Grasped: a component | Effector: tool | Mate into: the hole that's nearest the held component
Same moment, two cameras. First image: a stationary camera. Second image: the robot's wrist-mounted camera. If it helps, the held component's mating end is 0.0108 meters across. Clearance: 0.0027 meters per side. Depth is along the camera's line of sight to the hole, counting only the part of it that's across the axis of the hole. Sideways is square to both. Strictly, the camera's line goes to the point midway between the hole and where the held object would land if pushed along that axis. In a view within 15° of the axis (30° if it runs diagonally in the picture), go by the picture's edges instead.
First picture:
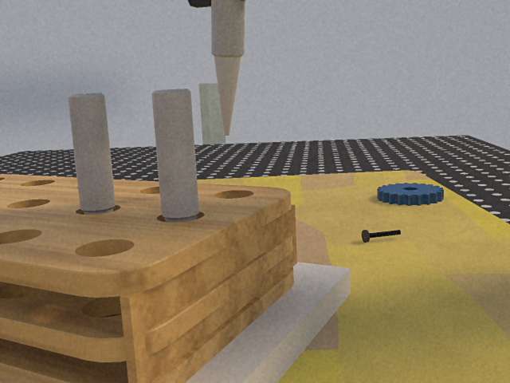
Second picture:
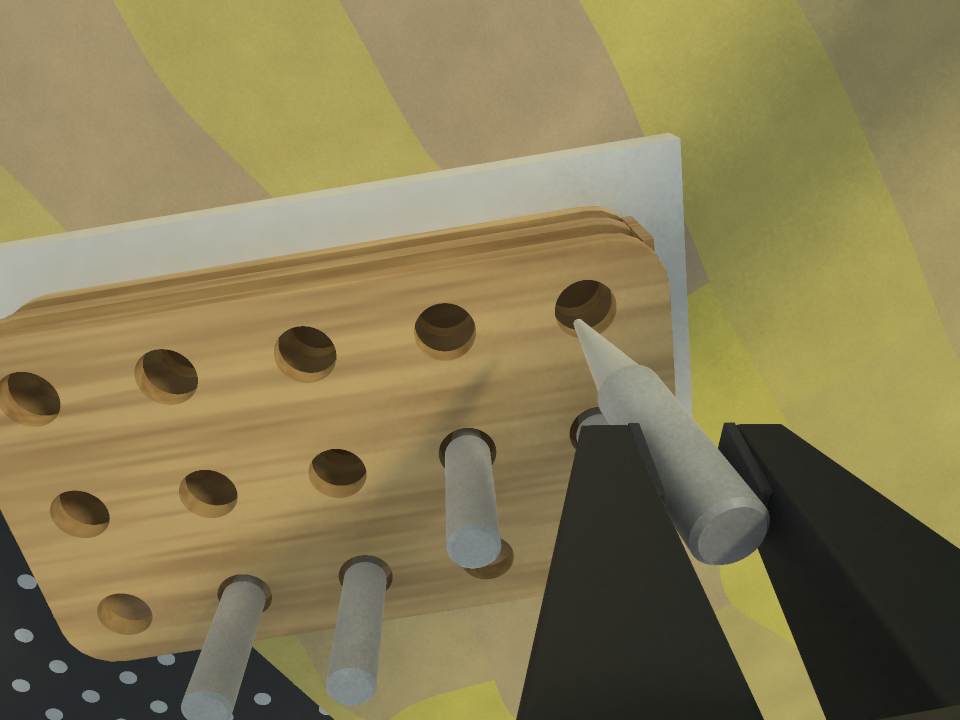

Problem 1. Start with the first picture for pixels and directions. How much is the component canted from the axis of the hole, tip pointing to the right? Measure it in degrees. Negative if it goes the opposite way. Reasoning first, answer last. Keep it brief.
Tip at (226,135)
30 mm back along its center line: (227,59)
If it were straight, that would be at (222,59)
The difference has a component of 5.2 px to the right
At about 2.54 px/mm, that's 5.2 / 2.54 = 2.0 mm
Its rear end leans asin(2.0 / 30) = 4° that way, so its tip points to the left
=> -4

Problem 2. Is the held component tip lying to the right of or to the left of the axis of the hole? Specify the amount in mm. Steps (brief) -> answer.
Tip at (226,135), hole at (233,194)
Gap along the axis ≈ 23.1 mm
Pushed straight in, it lands at (230,190)
Its miss has a component of 3.7 px to the left
Scale that way ≈ 2.45 px/mm
Offset = 3.7 / 2.45 = 1.5 mm
=> Left, 1.5 mm

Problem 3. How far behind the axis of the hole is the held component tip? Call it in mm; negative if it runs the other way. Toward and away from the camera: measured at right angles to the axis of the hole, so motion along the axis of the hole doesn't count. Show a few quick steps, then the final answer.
The first picture: tip at (226,135), hole at (233,194)
The second picture: tip at (577,323), hole at (585,309)
Let g be the gap along the axis, d the offset away from the first picture's camera, and s the offset to the right in the first picture
s ≈ -1.5 mm
In the first picture it looks 24.2 mm out along the axis: 0.98 g + 0.2 d = 24.2
In the second picture it looks 2.0 mm out along the axis: 0.39 g - 0.91 d - 0.17 s = 2.0
Solving: g = 23.1 mm, d = 8.0 mm
=> 8.0

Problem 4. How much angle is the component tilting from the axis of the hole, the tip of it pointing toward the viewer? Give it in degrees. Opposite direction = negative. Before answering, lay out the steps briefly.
If it were straight, the component would be seen about 85° from end-on
It's seen about 76° from end-on
Its rear end leans 85 - 76 = 9° toward the viewer, so its tip points away from the viewer
=> -9

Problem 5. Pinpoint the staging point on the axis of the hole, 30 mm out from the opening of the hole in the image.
(229,119)

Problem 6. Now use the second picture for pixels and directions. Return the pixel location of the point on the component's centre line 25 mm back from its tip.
(615,375)

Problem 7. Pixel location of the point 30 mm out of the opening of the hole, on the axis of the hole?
(609,355)

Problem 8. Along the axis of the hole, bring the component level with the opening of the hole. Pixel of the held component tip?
(562,290)

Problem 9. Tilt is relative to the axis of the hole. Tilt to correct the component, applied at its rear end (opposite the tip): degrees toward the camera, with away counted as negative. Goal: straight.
7°
